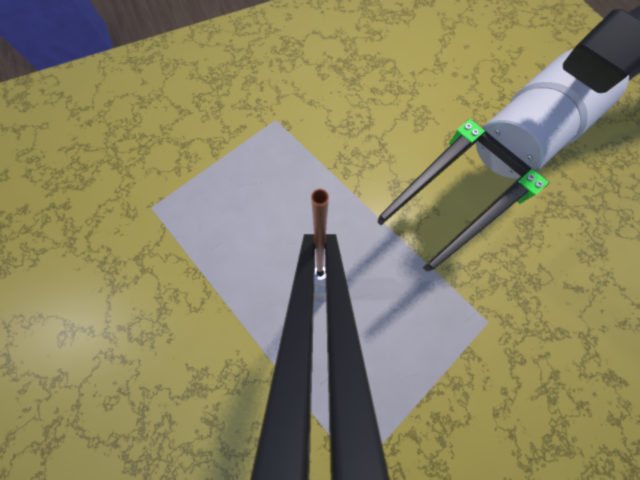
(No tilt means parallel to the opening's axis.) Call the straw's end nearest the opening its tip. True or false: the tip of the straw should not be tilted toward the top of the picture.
True
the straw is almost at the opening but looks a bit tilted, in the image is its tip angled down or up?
its tip is angled up.
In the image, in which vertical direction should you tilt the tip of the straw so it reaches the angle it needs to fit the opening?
Down
